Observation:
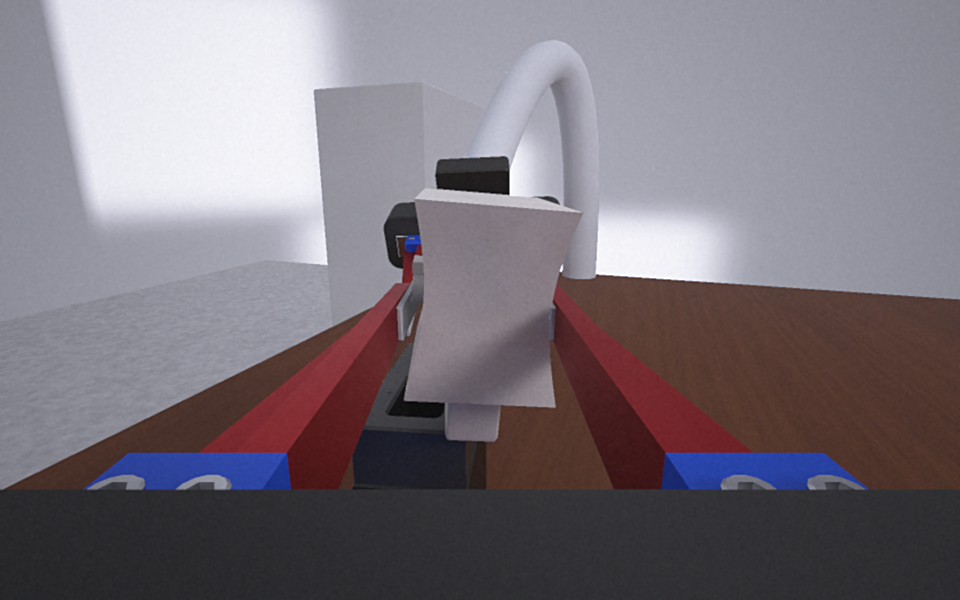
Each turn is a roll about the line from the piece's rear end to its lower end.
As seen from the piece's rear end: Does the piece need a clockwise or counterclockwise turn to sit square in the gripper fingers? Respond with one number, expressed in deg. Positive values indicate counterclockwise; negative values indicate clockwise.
-3.7
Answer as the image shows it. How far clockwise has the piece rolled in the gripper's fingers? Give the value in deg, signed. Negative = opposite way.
-3.7
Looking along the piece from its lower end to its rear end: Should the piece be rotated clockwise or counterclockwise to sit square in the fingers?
Counterclockwise
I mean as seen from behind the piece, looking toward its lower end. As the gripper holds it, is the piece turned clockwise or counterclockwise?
Counterclockwise
